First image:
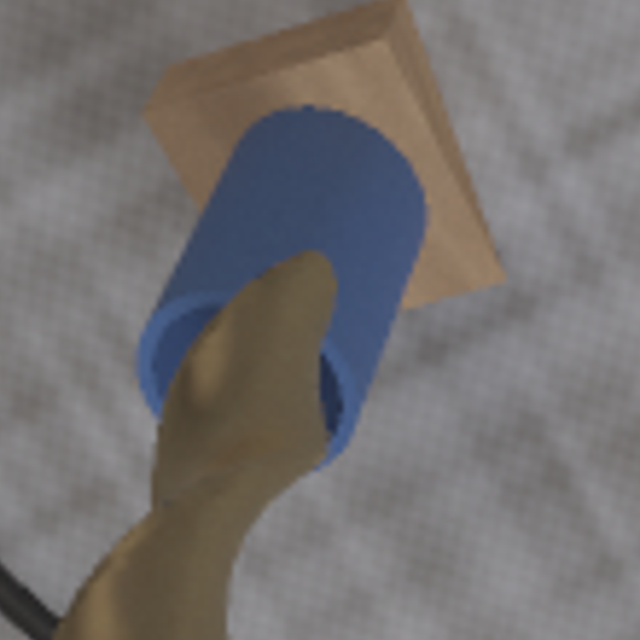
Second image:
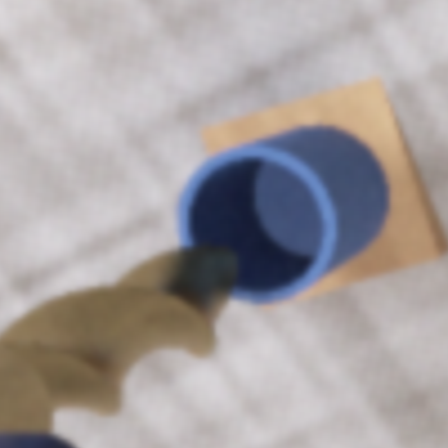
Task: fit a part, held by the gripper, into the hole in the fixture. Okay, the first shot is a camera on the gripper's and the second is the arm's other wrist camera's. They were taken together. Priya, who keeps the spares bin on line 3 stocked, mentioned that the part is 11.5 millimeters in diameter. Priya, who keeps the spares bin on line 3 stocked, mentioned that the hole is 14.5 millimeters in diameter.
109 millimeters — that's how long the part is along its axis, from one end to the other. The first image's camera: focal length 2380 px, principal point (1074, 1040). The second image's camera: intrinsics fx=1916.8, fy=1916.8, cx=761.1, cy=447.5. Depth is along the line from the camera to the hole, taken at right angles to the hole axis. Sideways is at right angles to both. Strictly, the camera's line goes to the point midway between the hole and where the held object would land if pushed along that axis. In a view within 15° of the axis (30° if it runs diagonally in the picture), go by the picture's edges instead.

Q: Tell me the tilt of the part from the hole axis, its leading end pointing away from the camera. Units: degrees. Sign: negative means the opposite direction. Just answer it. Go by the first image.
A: -1
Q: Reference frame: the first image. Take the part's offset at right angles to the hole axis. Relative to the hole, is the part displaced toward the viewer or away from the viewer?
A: Toward the viewer
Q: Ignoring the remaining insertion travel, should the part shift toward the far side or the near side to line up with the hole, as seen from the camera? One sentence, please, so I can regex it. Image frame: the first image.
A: It should shift toward the far side.
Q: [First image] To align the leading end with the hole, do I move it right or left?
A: left
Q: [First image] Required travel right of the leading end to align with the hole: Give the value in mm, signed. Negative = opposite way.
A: -1
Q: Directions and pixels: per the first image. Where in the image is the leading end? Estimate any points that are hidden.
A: (295, 311)
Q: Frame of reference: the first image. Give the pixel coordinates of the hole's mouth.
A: (247, 387)
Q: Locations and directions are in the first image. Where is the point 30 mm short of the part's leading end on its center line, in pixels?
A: (197, 547)
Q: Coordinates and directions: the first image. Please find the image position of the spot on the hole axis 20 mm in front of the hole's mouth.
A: (183, 536)
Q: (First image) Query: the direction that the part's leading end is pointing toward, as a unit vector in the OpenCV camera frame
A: [0.00, -0.74, 0.67]
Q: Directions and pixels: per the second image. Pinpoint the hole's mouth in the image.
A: (256, 225)
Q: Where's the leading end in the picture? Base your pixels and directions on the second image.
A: (204, 294)
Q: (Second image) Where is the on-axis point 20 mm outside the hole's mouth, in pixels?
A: (202, 251)
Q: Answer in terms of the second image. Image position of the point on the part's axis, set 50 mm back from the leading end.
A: (30, 385)
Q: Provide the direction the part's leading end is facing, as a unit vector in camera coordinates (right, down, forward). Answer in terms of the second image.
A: [0.00, -0.23, 0.97]
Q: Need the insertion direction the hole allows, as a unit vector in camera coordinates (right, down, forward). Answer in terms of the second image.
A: [0.00, -0.24, 0.97]
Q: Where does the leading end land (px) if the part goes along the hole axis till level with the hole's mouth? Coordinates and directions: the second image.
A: (207, 292)
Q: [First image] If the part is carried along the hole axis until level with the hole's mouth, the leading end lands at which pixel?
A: (298, 304)
